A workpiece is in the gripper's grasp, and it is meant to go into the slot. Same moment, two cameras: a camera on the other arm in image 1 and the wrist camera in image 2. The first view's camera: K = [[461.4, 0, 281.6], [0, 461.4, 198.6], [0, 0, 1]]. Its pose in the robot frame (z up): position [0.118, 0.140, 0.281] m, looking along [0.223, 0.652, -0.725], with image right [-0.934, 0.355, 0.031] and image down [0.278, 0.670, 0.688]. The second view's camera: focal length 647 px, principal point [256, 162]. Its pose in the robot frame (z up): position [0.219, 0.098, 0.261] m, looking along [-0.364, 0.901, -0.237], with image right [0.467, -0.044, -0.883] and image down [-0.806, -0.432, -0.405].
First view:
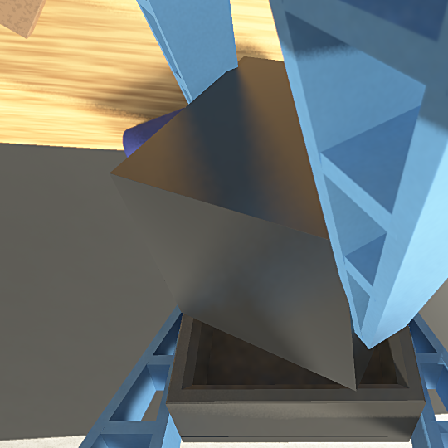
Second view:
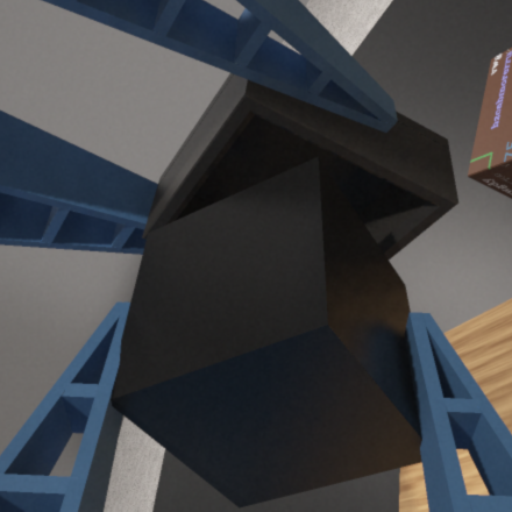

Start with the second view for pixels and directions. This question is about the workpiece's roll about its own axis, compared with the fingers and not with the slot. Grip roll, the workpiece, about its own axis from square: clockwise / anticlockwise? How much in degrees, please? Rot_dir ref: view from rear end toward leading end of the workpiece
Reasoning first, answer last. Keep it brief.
Across its leading end, its midline runs from [202, 290] to [365, 225]
Square in the fingers, that would run from [186, 256] to [374, 262]
So it's rolled about 32° anticlockwise
Answer: anticlockwise, 32°
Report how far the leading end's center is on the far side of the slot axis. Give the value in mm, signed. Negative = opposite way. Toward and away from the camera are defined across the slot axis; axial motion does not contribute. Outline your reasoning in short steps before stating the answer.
The second view: leading end at [279, 259], slot at [290, 222]
The first view: leading end at [306, 272], slot at [293, 294]
Let g be the gap along the axis, d the offset away from the second view's camera, and s the offset to the right in the second view
s ≈ -1.8 mm
In the second view it looks 9.2 mm out along the axis: 0.75 g + 0.66 d = 9.2
In the first view it looks 3.4 mm across the axis (right is positive): 0.88 d - 0.47 s = 3.4
Solving: g = 9.7 mm, d = 2.9 mm
Answer: 2.9
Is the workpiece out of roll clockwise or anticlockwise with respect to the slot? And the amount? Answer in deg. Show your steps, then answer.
Across its leading end, its midline runs from [202, 290] to [365, 225]
Matched to the slot, that would run from [234, 311] to [332, 198]
So it's rolled about 29° clockwise
Answer: clockwise, 29°
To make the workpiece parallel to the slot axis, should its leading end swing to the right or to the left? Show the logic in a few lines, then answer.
Leading end at [279, 259]
30 mm back along its center line: [277, 362]
If it were straight, that would be at [269, 370]
The difference has a component of 7.9 px to the right
At about 4.73 px/mm, that's 7.9 / 4.73 = 1.7 mm
Its rear end leans asin(1.7 / 30) = 3° that way, so its leading end points to the left
Answer: right
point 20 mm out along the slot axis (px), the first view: [292, 245]
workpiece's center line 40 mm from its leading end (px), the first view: [284, 147]
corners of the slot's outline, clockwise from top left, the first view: [214, 230], [370, 228], [399, 380], [191, 381]
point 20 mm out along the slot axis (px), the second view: [284, 287]
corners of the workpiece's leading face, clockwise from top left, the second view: [148, 232], [318, 156], [405, 284], [249, 339]
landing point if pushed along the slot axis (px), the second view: [282, 229]
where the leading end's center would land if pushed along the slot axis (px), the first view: [306, 295]
